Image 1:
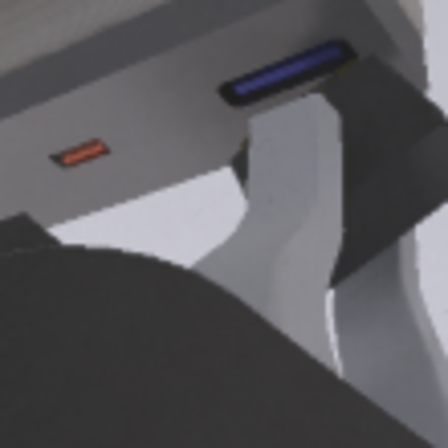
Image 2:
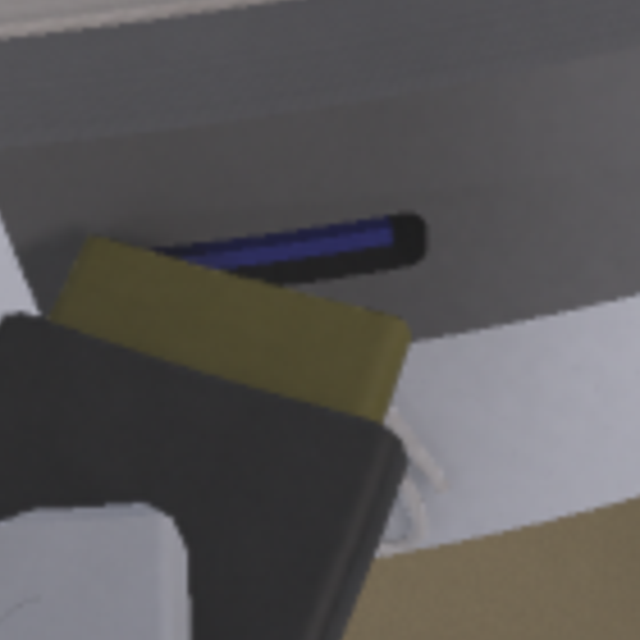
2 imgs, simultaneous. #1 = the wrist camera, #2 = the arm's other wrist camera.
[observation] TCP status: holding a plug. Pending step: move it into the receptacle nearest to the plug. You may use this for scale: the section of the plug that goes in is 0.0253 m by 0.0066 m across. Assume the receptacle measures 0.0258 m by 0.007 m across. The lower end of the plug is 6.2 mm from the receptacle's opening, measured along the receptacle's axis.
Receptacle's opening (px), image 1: (286, 74)
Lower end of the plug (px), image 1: (307, 114)
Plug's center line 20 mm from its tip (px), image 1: (338, 155)
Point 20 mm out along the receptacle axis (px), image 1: (285, 165)
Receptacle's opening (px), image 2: (266, 262)
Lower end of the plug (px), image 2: (245, 289)
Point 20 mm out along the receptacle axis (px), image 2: (284, 475)
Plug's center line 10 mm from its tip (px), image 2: (194, 411)
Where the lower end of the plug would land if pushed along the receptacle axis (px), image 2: (241, 228)
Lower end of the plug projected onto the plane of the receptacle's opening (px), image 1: (307, 87)
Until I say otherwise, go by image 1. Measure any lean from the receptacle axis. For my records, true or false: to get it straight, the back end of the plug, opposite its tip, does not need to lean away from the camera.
False
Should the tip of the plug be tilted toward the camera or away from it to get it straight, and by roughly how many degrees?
Toward the camera, 29°
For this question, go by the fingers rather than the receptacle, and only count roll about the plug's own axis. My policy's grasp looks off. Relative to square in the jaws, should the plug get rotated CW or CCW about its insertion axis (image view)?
CCW
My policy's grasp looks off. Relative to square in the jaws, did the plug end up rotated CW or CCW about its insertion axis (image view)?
CW
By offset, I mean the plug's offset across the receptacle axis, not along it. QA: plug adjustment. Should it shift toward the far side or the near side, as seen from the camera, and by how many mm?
Near side, 3.2 mm
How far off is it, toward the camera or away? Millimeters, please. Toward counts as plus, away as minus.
-3.2 mm
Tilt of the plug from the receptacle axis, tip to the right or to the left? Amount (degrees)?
Left, 13 degrees
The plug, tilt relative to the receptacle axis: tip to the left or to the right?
Left
